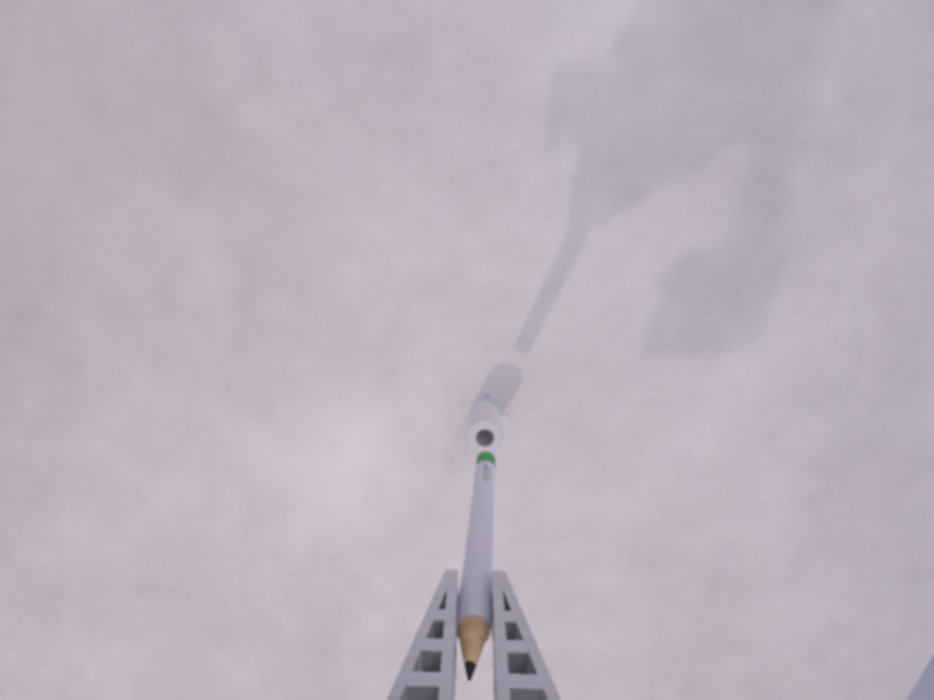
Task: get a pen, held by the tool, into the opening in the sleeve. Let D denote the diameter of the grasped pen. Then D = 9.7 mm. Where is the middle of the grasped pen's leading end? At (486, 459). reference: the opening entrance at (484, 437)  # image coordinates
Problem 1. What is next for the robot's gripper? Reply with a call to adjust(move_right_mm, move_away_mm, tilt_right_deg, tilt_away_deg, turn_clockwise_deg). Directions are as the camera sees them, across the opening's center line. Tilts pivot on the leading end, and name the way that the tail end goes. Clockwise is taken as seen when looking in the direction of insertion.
adjust(0.0, 0.1, 3, 0, 0)
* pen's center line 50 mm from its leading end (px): (481, 516)
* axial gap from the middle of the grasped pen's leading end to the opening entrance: 27.6 mm
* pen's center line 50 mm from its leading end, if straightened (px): (489, 517)
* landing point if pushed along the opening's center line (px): (484, 437)
